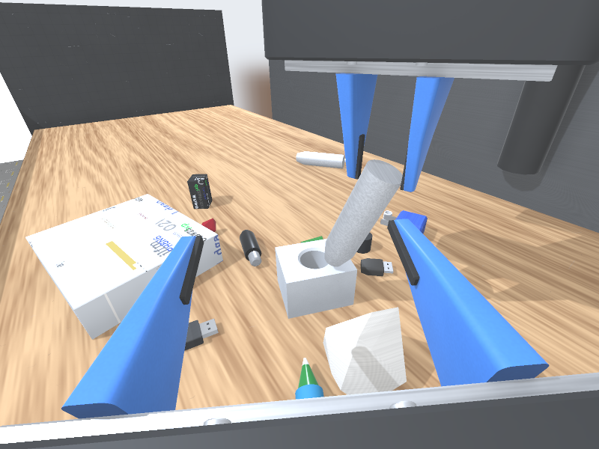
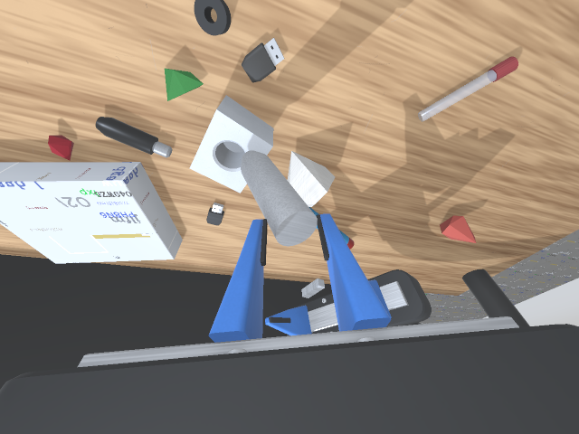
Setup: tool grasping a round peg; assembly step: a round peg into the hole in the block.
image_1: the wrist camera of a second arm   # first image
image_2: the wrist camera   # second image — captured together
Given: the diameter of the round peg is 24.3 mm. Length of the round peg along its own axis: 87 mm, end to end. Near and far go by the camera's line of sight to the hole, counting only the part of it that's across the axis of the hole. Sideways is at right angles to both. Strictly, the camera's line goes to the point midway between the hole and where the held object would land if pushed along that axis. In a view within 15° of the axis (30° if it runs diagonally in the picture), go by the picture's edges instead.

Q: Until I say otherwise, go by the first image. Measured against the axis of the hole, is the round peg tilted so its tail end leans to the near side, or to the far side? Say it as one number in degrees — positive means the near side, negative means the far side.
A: 11
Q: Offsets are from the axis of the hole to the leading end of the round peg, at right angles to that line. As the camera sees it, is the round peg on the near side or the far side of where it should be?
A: the near side
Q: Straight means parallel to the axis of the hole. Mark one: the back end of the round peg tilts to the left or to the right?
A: right
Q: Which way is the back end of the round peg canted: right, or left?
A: It's canted right.
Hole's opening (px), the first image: [314, 257]
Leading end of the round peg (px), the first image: [333, 258]
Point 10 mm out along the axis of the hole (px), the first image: [314, 248]
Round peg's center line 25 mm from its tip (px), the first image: [345, 238]
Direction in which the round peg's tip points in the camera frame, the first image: [-0.28, 0.69, 0.67]
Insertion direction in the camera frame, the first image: [0.02, 0.85, 0.53]
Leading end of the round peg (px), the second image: [251, 159]
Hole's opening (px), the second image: [230, 156]
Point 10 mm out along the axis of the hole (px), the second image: [228, 162]
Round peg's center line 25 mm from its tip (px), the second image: [260, 174]
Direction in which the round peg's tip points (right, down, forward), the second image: [-0.42, -0.61, 0.67]
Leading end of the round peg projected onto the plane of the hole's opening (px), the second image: [252, 155]
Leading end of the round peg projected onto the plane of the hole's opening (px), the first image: [333, 265]
